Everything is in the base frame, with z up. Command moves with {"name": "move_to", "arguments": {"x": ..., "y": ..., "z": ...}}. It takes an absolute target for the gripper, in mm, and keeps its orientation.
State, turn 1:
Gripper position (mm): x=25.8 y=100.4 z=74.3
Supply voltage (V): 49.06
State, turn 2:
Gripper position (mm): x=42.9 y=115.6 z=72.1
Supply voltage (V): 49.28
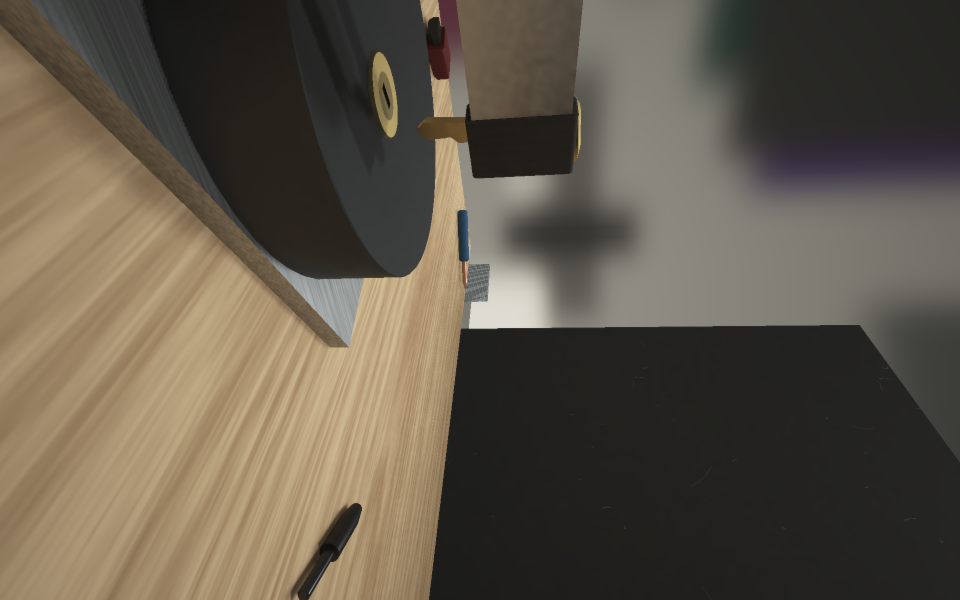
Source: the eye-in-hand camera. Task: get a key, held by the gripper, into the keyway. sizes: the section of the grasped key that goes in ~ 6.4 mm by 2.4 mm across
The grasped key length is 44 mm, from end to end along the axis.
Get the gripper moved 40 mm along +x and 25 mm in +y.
{"name": "move_to", "arguments": {"x": 82.9, "y": 140.6, "z": 72.1}}

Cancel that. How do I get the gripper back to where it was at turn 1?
{"name": "move_to", "arguments": {"x": 25.8, "y": 100.4, "z": 74.3}}
